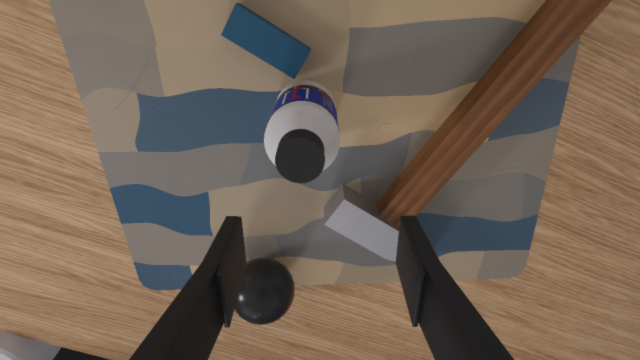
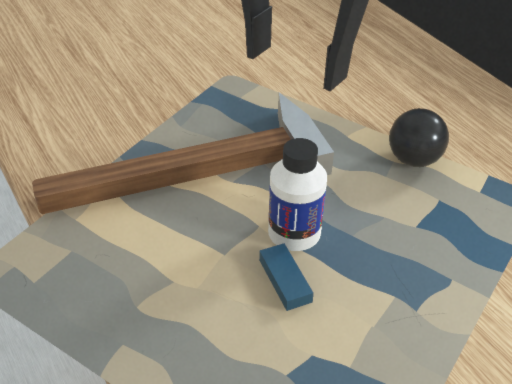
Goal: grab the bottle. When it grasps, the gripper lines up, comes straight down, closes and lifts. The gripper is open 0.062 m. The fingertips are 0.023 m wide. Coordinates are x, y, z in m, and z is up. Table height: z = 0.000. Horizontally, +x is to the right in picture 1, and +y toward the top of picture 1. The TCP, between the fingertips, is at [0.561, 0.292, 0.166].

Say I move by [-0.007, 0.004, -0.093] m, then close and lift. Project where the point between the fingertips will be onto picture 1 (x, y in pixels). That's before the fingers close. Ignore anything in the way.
[309, 146]

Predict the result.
It's held firmly, and lifts cleanly.
